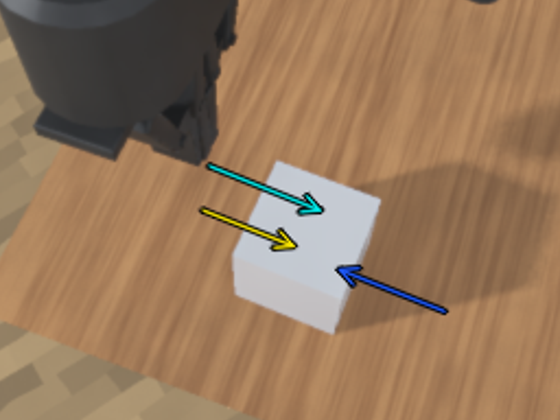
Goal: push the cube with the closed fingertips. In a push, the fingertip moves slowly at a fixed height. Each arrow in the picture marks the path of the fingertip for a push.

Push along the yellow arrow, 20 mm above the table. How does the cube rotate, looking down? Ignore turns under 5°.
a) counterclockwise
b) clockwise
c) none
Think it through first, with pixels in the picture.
The push goes from (202, 210) to (293, 246).
In the picture, it goes mostly right.
The center of mass is at (305, 248).
The push's line passes through the center of mass.
Pushing right, through the center of mass, slides it with almost no turn.
Answer: c
